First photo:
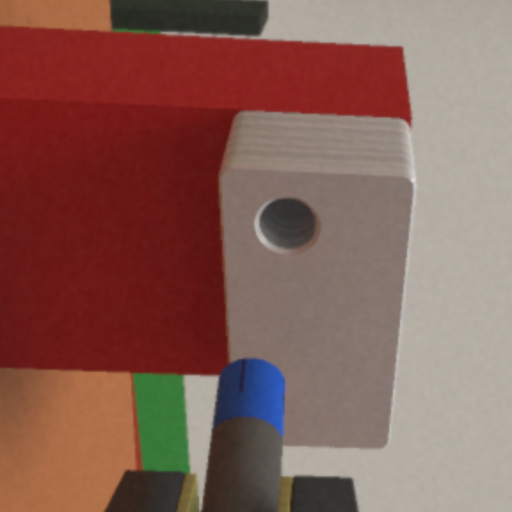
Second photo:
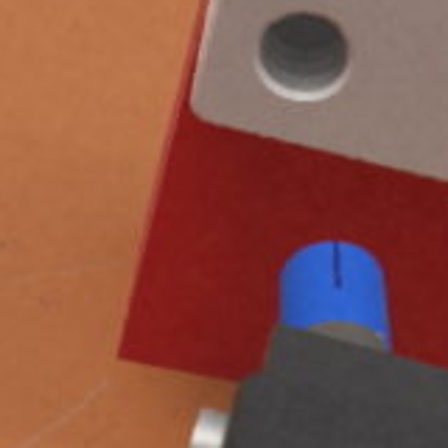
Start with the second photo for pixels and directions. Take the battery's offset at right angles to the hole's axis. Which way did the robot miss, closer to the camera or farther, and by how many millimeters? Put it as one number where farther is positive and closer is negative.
+4.2 mm
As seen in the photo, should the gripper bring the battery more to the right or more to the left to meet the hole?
It should bring it more to the left.
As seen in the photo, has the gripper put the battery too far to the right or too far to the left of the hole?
It has put it too far to the right.
